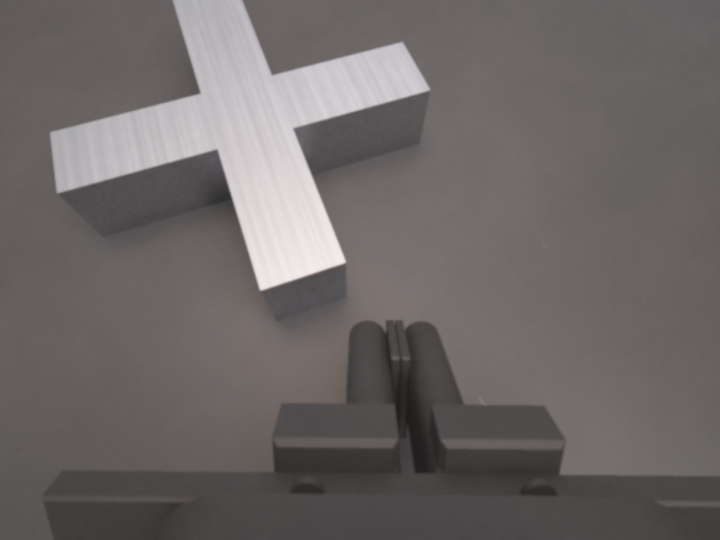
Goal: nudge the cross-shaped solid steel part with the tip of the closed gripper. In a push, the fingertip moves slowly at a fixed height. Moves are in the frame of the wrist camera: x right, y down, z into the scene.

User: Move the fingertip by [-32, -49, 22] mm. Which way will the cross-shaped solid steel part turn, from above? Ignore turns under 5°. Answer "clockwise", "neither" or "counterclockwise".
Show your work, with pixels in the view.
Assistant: The push goes from [392, 356] to [288, 190].
In the view, it goes mostly up.
The center of mass is at [254, 138].
The push's line passes through the center of mass.
Pushing up, through the center of mass, slides it with almost no turn.
Answer: neither
